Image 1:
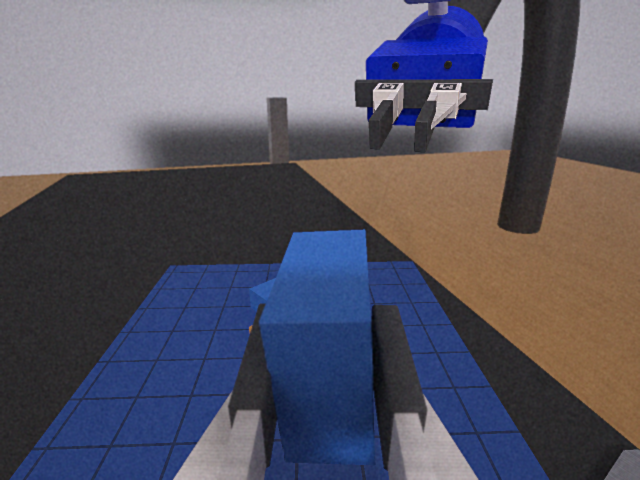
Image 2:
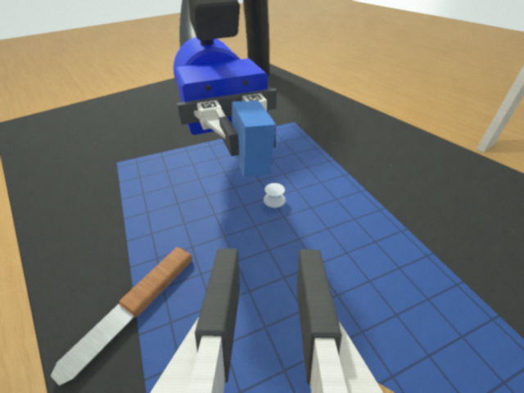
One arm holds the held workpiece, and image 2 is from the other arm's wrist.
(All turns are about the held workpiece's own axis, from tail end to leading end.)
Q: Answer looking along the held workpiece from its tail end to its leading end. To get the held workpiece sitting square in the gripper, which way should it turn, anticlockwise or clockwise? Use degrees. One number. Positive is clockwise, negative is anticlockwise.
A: 5
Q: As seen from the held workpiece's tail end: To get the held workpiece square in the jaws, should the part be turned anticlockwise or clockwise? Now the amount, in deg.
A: Clockwise, 5°
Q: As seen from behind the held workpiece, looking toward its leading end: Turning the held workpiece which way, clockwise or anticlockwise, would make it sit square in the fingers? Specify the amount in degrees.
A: Clockwise, 5°
